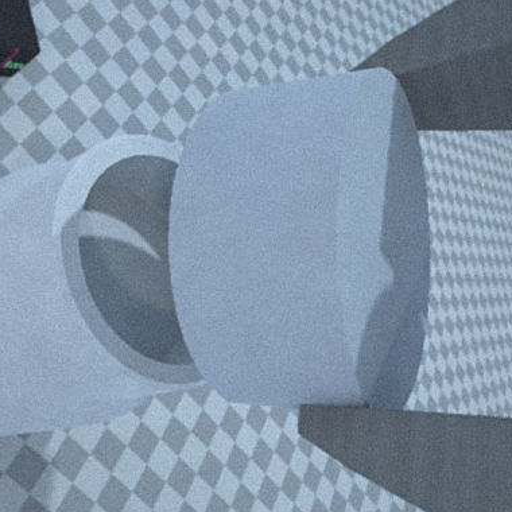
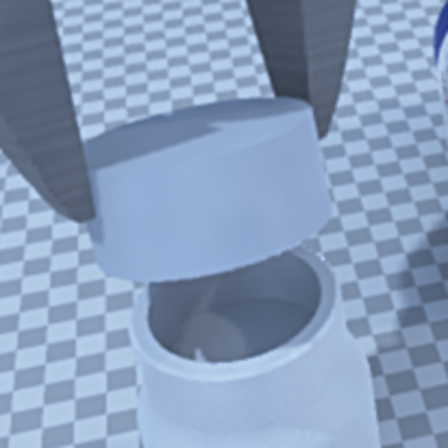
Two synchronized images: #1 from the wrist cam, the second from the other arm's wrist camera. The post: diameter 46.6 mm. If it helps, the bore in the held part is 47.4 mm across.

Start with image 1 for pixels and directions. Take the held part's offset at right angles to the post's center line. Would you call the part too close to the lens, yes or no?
No
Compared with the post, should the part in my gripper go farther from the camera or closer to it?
It should go closer to the camera.
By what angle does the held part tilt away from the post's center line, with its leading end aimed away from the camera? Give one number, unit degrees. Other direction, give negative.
-11
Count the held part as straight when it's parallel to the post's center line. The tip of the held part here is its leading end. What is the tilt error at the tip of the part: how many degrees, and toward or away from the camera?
11° toward the camera
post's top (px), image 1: (170, 256)
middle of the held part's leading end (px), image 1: (253, 246)
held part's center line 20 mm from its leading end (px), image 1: (373, 243)
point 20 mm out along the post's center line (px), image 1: (253, 226)
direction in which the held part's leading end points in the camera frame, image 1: [-0.87, 0.02, 0.49]
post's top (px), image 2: (235, 301)
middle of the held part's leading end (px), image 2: (217, 233)
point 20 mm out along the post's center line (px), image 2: (219, 230)
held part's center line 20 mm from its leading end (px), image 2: (195, 144)
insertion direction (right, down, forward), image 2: [0.03, 0.80, 0.60]
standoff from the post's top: 16 mm
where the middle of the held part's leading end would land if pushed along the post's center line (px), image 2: (230, 290)
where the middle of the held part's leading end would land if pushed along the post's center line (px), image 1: (185, 269)
